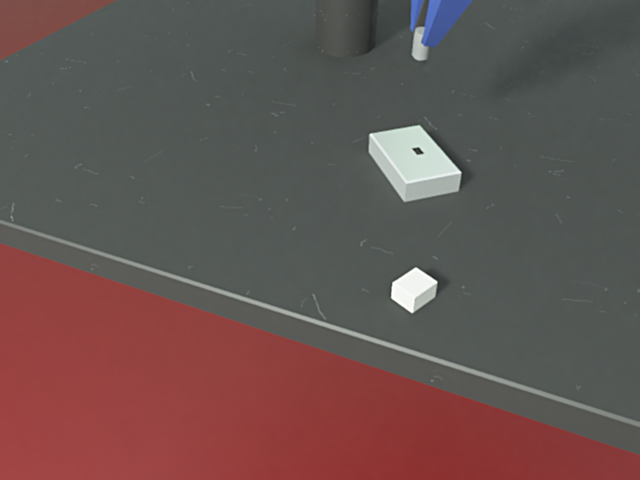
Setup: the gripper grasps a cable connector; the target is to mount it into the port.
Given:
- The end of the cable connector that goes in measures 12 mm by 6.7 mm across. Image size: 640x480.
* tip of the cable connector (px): (419, 63)
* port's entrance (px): (418, 151)
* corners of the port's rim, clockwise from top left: (411, 148), (418, 147), (424, 153), (417, 155)
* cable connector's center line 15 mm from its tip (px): (421, 47)
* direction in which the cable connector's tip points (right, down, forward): [0.00, 0.71, 0.70]
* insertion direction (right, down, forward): [0.01, 0.77, 0.64]
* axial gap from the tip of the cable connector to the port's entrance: 0.0797 m
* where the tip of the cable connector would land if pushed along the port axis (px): (411, 143)
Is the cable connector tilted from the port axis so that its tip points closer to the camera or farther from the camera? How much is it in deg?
5° farther
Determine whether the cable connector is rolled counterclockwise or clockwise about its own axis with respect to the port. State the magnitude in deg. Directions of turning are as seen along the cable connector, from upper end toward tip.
Hard to tell from this view: somewhere between 14° clockwise and 19° counterclockwise. A closer look or another angle would help.
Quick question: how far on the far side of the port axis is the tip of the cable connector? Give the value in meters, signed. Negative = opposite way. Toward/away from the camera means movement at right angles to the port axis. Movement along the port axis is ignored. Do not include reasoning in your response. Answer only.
0.0134
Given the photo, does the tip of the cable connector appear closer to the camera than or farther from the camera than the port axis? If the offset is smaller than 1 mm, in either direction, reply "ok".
farther
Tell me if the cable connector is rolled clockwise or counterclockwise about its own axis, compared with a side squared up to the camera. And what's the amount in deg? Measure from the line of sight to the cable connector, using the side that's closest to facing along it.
Hard to tell from this view: somewhere between 3° counterclockwise and 37° counterclockwise. A closer look or another angle would help.
